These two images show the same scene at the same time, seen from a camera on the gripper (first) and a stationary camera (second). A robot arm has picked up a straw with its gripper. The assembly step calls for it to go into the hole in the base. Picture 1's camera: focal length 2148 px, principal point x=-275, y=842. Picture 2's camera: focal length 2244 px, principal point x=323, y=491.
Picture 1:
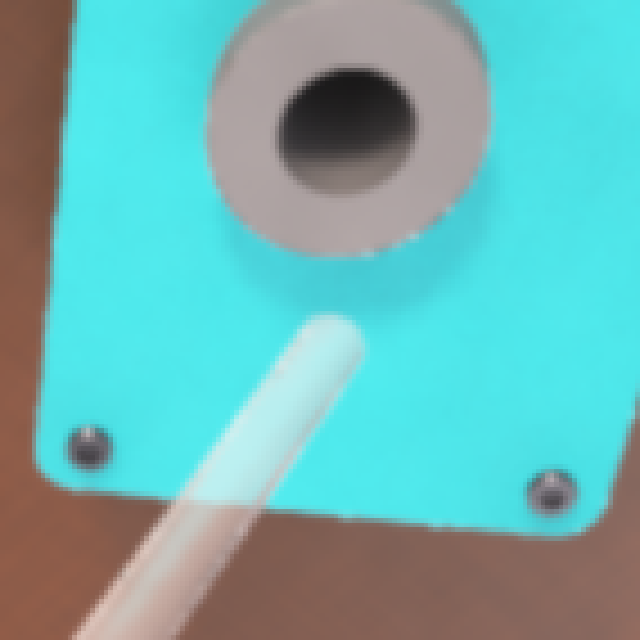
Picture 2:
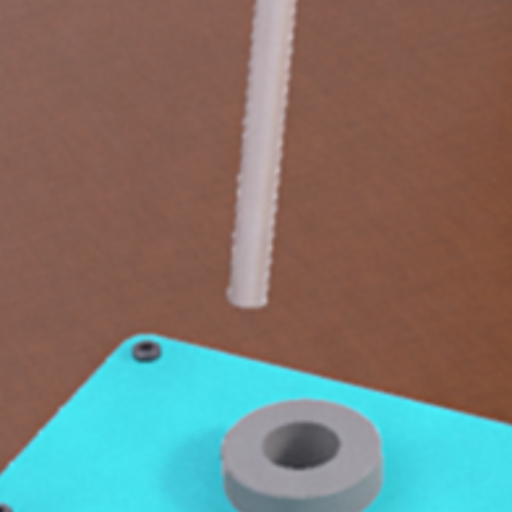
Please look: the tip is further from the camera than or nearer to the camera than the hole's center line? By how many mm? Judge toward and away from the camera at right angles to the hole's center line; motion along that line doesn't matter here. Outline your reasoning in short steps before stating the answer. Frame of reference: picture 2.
Picture 2: tip at x=247, y=301, hole at x=301, y=445
Picture 1: tip at x=331, y=346, hole at x=346, y=132
Let g be the gap along the axis, d the offset away from picture 2's camera, and s the offset to the right in picture 2
s ≈ -6.5 mm
In picture 2 it looks 21.1 mm out along the axis: 0.79 g + 0.61 d + 0.01 s = 21.1
In picture 1 it looks -1.3 mm across the axis (right is positive): -0.95 d - 0.32 s = -1.3
Solving: g = 24.0 mm, d = 3.6 mm
=> 3.6 mm further
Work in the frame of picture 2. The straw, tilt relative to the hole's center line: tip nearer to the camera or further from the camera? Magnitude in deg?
15° nearer
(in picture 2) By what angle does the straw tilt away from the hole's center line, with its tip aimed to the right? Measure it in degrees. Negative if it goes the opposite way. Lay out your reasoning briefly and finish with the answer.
Tip at x=247, y=301
30 mm back along its center line: x=266, y=95
If it were straight, that would be at x=233, y=116
The difference has a component of 34.4 px to the right
At about 7.33 px/mm, that's 34.4 / 7.33 = 4.7 mm
Its back end leans asin(4.7 / 30) = 9° that way, so its tip points to the left
=> -9
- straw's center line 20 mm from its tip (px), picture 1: x=248, y=463
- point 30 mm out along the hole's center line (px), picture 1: x=347, y=299
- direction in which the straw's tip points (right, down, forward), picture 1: [0.49, -0.59, 0.64]
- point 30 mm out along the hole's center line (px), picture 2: x=291, y=277
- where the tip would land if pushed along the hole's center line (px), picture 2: x=256, y=433
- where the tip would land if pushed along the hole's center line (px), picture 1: x=332, y=212
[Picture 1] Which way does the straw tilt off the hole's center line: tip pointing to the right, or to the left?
right
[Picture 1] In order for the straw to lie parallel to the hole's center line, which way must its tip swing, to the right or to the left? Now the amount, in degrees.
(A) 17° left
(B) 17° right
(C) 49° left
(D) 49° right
A
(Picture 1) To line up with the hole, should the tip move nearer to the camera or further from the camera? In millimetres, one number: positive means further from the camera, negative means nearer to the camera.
-7.3
